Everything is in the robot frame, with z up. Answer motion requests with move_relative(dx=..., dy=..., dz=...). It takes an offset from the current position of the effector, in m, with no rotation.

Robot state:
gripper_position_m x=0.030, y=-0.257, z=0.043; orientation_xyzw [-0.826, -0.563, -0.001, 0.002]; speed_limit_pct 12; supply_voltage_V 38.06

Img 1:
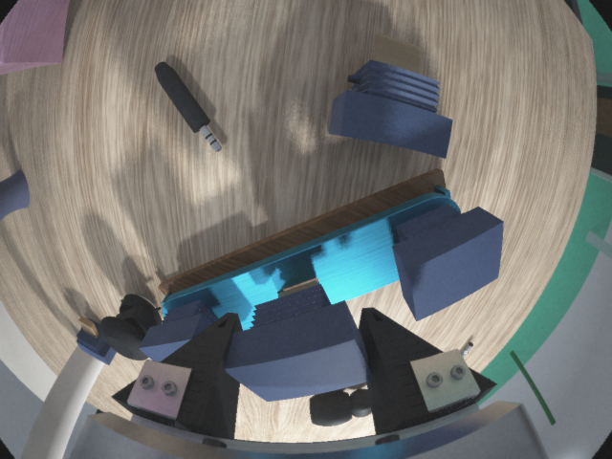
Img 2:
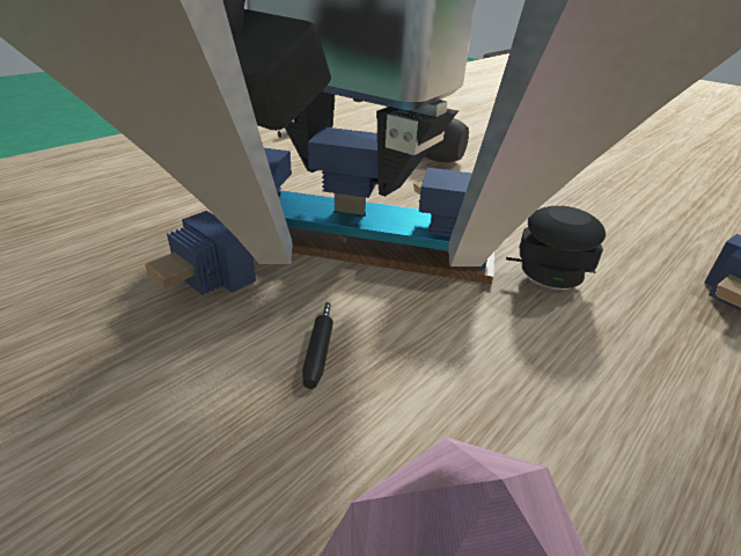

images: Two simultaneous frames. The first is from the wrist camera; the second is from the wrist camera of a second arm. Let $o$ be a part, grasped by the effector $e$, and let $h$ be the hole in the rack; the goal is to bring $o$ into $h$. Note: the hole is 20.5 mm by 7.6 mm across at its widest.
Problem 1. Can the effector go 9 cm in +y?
move_relative(dx=0.000, dy=0.090, dz=0.000)
